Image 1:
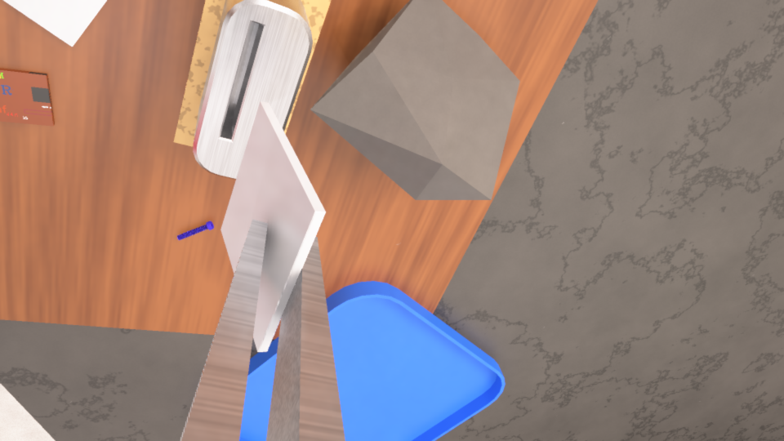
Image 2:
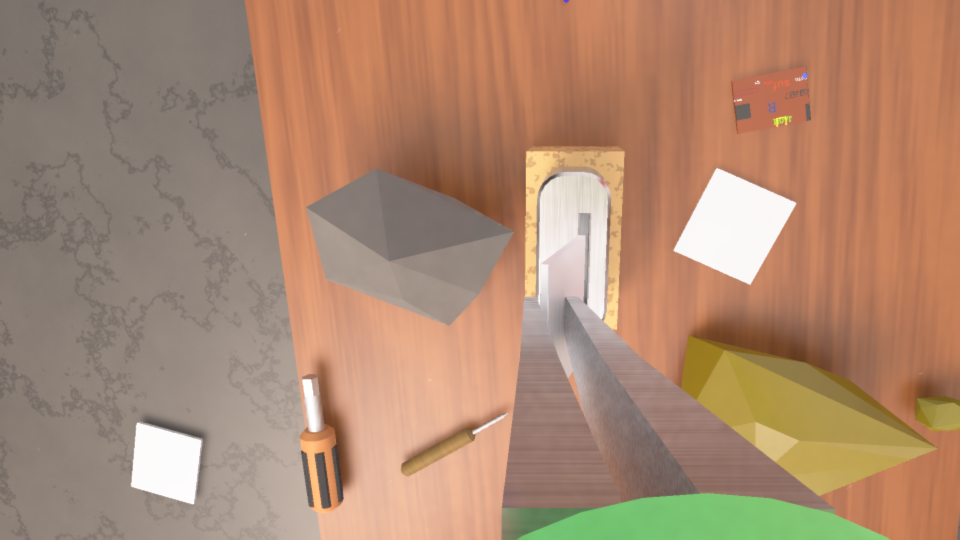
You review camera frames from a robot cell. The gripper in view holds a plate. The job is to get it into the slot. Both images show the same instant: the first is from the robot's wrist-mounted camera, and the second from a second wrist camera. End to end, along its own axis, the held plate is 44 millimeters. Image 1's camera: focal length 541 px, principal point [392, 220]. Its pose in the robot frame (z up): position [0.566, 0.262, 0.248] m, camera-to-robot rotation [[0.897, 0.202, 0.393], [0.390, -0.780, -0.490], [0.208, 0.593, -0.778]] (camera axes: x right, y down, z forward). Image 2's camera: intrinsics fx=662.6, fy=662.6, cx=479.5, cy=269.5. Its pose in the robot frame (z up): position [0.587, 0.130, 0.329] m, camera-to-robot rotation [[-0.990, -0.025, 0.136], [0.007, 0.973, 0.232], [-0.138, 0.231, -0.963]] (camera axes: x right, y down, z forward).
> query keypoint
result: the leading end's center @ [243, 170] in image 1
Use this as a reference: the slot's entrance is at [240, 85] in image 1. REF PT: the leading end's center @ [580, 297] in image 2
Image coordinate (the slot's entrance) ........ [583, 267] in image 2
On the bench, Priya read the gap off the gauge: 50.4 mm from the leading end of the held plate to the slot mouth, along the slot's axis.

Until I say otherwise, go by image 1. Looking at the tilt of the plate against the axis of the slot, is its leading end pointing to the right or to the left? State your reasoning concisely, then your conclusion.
Leading end at [243, 170]
30 mm back along its center line: [272, 245]
If it were straight, that would be at [242, 241]
The difference has a component of 30.4 px to the right
At about 4.64 px/mm, that's 30.4 / 4.64 = 6.6 mm
Its back end leans asin(6.6 / 30) = 13° that way, so its leading end points to the left
=> Left

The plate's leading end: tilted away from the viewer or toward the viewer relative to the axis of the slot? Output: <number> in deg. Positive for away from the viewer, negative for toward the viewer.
-3

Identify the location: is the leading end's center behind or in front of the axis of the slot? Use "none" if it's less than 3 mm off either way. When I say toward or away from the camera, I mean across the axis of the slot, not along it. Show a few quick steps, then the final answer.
Image 1: leading end at [243, 170], slot at [240, 85]
Image 2: leading end at [580, 297], slot at [583, 267]
Let g be the gap along the axis, d the offset away from image 1's camera, and s the offset to the right in image 1
s ≈ 1.0 mm
In image 1 it looks 21.6 mm out along the axis: 0.39 g + 0.92 d - 0.01 s = 21.6
In image 2 it looks 9.5 mm out along the axis: 0.23 g - 0.96 d + 0.15 s = 9.5
Solving: g = 50.1 mm, d = 2.3 mm
=> none
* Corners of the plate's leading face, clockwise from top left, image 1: [259, 100], [268, 102], [228, 229], [220, 229]
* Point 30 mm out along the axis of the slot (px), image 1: [239, 126]
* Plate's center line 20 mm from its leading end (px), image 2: [565, 314]
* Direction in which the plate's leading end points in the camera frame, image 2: [0.36, -0.22, 0.91]
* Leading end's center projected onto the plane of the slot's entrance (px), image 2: [579, 262]
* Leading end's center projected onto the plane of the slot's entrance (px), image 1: [244, 91]

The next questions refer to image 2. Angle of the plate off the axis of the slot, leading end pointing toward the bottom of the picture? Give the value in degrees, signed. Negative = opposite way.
0
